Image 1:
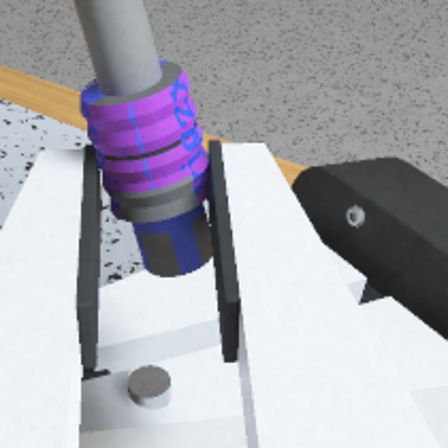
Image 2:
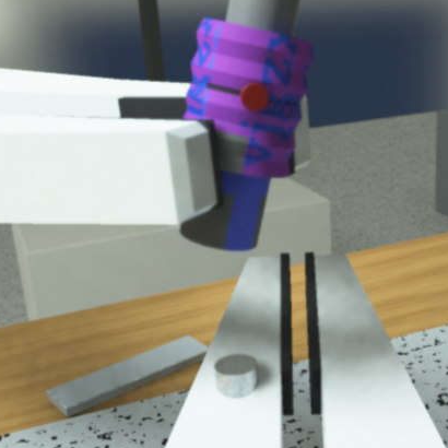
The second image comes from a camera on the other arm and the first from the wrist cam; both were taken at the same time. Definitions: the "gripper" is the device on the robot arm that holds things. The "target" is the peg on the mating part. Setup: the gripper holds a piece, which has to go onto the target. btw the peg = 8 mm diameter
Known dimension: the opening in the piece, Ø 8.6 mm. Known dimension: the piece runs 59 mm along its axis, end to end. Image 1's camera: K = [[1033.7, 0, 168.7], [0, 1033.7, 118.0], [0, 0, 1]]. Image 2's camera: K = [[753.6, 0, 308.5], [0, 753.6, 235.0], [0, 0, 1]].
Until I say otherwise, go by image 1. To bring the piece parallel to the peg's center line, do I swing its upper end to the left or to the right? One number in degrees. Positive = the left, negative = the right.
-13
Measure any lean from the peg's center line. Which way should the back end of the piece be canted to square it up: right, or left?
It should be canted right.
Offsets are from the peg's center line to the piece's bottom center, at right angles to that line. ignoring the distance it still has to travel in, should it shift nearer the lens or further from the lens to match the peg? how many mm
nearer the lens, 3.2 mm
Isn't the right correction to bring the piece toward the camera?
Yes
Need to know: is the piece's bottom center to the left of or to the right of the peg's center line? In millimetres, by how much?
right, 6.1 mm
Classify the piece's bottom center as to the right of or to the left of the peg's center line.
right
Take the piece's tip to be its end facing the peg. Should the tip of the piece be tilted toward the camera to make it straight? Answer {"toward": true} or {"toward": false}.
{"toward": false}
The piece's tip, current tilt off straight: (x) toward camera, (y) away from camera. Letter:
x
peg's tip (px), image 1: [149, 381]
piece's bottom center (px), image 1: [180, 257]
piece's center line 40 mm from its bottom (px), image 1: [120, 44]
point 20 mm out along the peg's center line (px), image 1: [146, 300]
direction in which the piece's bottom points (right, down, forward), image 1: [0.24, 0.89, 0.38]
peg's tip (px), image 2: [236, 364]
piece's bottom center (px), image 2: [218, 239]
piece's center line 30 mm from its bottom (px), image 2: [254, 53]
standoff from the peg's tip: 26.7 mm
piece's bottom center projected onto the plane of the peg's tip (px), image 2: [230, 384]
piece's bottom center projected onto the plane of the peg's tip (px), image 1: [181, 367]
